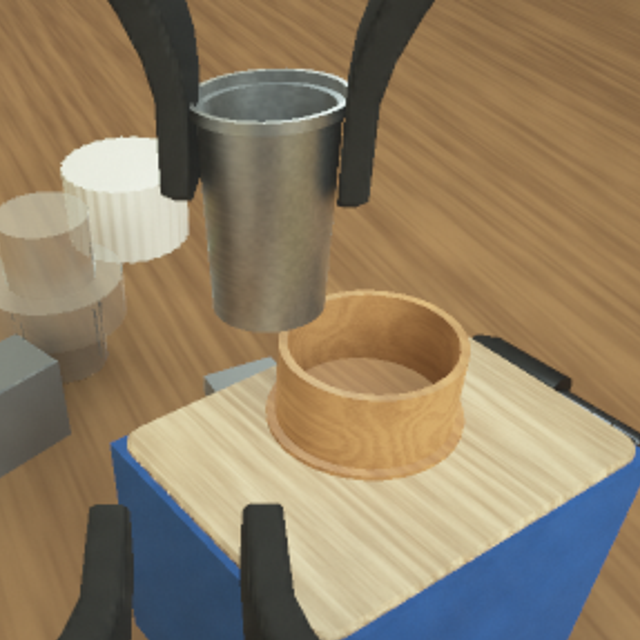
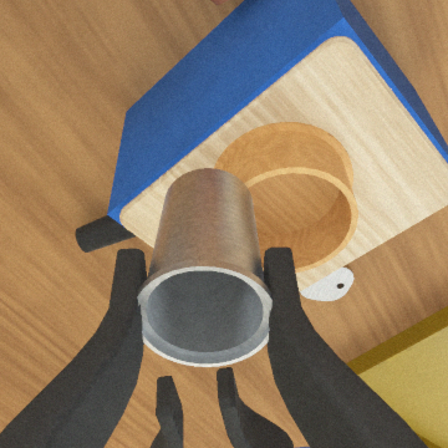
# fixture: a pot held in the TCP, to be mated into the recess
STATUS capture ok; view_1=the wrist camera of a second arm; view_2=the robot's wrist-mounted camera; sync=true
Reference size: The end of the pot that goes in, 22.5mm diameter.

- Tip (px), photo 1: [268, 303]
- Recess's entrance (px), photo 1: [373, 341]
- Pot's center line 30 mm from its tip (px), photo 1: [268, 152]
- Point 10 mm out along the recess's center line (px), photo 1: [379, 296]
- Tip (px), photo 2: [208, 206]
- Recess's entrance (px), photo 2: [288, 225]
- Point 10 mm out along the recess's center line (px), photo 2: [292, 250]
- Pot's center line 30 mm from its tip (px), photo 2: [205, 287]
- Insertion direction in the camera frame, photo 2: [-0.01, -0.70, 0.72]
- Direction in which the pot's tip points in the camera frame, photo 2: [0.02, -0.65, 0.76]
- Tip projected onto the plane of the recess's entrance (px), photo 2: [208, 201]
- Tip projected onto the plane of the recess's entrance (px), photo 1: [268, 312]

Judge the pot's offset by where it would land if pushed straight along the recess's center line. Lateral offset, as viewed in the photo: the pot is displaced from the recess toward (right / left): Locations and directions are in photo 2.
Left

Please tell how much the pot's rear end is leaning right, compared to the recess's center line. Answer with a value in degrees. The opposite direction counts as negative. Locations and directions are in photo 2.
-1

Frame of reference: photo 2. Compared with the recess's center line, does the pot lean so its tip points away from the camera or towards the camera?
Away

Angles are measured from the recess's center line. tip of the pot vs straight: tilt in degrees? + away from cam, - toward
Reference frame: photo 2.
+4°

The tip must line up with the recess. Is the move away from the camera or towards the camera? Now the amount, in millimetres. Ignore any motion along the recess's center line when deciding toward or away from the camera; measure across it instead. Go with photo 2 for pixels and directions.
Away, 10.7 mm

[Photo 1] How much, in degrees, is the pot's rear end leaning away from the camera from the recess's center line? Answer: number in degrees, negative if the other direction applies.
3

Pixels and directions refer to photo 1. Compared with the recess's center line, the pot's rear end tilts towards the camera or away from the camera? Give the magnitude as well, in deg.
Away, 3°

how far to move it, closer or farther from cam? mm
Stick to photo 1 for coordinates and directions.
closer, 8.4 mm

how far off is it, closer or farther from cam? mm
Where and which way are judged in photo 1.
farther, 8.4 mm
